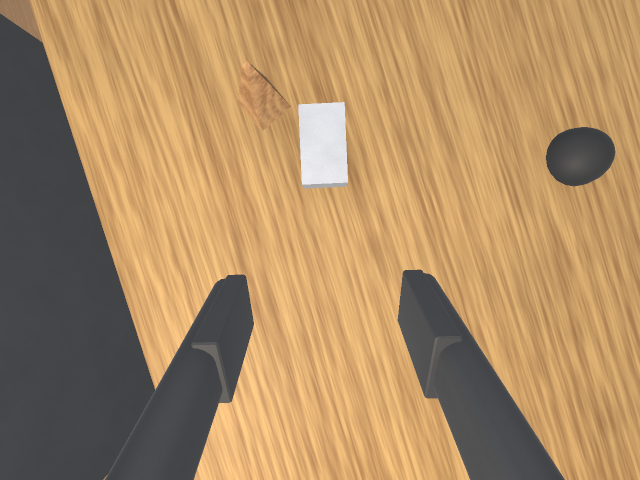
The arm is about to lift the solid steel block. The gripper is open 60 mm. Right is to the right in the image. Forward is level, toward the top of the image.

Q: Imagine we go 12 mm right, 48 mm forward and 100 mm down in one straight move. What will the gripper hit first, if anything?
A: Nothing
